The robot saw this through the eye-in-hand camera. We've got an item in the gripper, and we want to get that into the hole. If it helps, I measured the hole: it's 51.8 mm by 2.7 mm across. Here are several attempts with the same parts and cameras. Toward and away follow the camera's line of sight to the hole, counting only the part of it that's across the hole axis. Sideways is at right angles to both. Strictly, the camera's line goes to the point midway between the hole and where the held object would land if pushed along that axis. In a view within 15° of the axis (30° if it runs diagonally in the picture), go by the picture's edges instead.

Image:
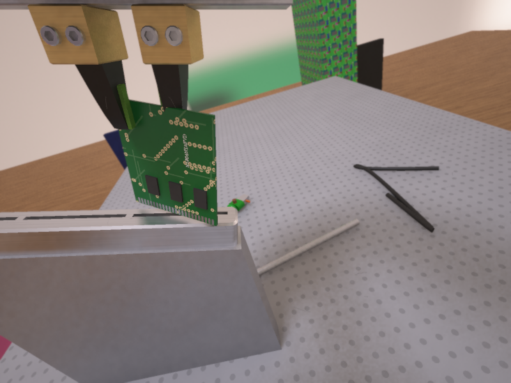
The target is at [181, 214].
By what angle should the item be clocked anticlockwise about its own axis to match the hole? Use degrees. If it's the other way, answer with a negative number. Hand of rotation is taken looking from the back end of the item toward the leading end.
25
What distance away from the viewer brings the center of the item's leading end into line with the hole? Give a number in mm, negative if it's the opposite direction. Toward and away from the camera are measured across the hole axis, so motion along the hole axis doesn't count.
1.5
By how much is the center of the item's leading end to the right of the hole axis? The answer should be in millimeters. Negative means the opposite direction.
-2.9
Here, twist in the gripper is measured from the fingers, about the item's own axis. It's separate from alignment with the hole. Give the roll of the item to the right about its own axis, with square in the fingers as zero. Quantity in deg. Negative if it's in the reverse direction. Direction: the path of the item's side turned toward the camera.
-20
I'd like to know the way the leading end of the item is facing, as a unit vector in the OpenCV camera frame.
[-0.07, 0.83, 0.55]

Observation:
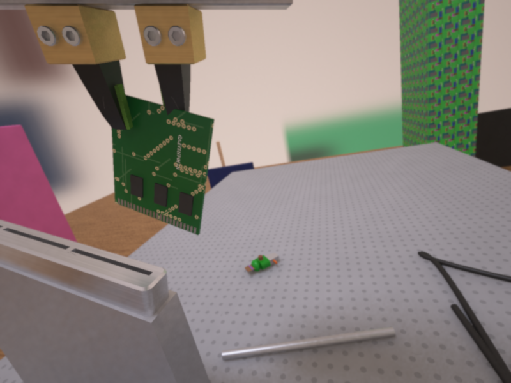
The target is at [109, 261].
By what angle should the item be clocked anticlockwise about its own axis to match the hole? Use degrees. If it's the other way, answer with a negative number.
0
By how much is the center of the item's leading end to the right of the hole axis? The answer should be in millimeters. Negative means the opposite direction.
24.2
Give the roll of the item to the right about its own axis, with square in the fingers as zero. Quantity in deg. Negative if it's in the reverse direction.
-19
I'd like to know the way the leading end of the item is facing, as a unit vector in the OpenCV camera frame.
[-0.20, 0.89, 0.42]

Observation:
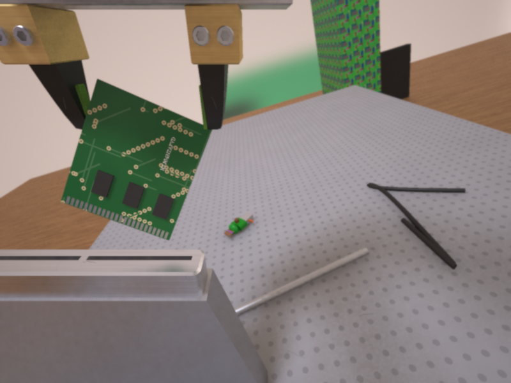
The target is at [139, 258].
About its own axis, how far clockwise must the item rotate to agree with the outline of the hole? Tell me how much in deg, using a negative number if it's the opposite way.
0
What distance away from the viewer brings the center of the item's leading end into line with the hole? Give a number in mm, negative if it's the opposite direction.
-8.1
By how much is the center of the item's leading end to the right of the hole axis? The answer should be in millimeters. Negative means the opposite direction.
-3.8
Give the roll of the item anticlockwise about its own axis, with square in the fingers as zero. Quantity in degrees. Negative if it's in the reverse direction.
4
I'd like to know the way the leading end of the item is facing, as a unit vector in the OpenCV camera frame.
[-0.40, 0.90, 0.17]

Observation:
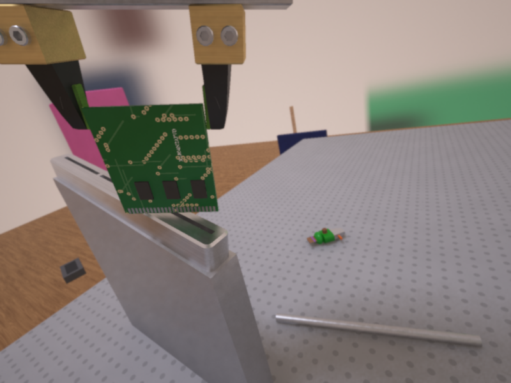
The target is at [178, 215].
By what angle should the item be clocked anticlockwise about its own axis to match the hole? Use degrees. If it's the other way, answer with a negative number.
-34
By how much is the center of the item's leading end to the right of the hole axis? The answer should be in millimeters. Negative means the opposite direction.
-2.9
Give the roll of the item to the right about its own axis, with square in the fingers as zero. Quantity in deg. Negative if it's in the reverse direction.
0
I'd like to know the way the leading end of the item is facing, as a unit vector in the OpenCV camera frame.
[0.03, 0.82, 0.57]

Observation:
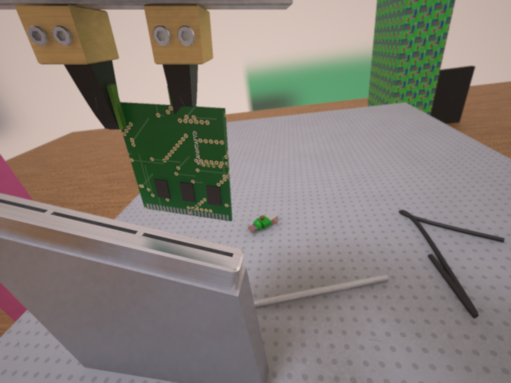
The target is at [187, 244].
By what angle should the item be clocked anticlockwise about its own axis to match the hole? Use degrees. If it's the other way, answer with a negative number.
3
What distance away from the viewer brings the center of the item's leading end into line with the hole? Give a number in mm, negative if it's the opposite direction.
-8.0
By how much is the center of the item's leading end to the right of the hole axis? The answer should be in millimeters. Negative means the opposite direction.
0.4
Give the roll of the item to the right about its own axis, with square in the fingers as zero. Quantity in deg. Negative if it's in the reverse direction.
-13
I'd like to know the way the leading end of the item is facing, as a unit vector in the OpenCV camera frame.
[0.00, 0.85, 0.53]

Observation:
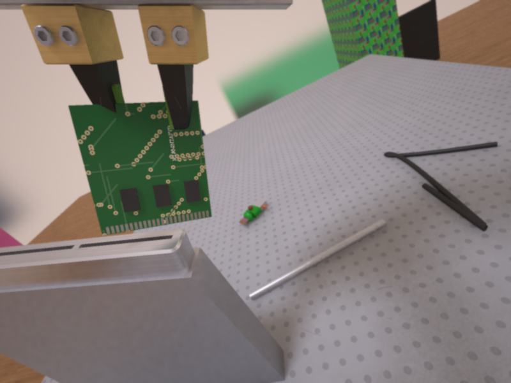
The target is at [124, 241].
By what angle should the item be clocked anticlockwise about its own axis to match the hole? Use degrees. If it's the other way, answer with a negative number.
-22
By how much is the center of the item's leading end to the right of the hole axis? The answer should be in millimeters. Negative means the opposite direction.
17.8
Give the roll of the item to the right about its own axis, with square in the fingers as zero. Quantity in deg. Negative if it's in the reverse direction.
18
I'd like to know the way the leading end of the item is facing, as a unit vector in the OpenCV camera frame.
[0.06, 0.95, 0.29]

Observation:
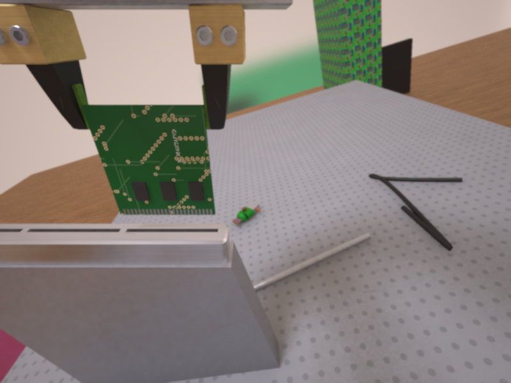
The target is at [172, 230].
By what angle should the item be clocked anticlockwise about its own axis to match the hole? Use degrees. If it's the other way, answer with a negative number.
0
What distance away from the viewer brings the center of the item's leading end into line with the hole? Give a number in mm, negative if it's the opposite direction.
0.0
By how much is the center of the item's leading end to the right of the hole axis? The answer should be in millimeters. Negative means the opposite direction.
0.0
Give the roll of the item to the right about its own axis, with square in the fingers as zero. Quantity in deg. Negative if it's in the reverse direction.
0
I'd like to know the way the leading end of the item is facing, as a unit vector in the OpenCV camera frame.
[0.00, 0.85, 0.53]

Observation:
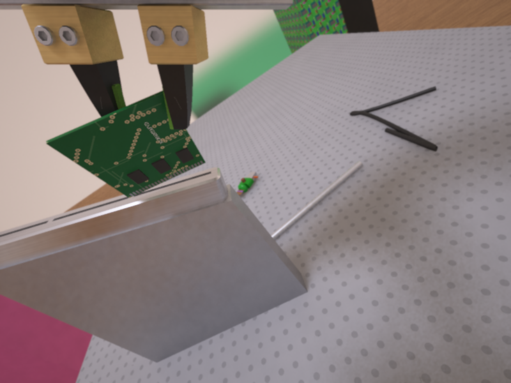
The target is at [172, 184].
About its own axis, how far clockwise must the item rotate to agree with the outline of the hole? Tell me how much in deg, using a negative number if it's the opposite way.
11
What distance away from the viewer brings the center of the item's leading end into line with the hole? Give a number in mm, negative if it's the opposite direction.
3.0
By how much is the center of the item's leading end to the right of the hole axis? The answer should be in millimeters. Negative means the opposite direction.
-1.1
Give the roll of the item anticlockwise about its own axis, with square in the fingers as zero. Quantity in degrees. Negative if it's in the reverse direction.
25
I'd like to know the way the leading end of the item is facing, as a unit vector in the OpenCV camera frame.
[0.12, 0.40, 0.91]
